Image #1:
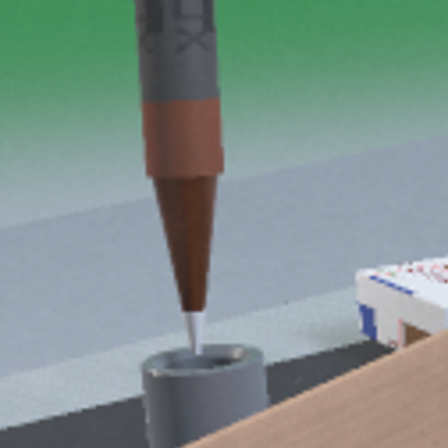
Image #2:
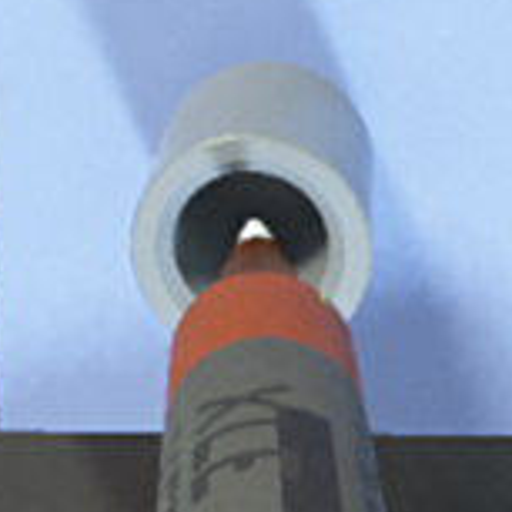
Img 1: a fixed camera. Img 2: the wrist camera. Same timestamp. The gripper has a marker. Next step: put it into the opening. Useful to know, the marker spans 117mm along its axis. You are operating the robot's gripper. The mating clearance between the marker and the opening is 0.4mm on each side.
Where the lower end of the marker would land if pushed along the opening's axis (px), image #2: (255, 228)
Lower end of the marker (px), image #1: (196, 354)
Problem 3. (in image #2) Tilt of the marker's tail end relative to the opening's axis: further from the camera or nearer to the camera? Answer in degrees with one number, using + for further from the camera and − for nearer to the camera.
-4
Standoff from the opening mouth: 0.2 mm
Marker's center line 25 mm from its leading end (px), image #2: (259, 305)
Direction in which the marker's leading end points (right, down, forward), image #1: [0.05, 0.98, 0.19]
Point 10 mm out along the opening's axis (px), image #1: (197, 314)
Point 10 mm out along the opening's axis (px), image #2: (242, 285)
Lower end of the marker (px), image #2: (255, 228)
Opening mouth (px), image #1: (201, 358)
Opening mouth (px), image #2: (249, 251)
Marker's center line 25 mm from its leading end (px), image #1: (189, 243)
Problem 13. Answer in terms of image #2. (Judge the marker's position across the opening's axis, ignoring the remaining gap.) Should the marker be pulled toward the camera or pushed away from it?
pushed
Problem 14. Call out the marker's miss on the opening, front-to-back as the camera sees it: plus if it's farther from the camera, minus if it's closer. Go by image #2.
-2.9 mm
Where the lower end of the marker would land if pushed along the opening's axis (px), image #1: (196, 356)
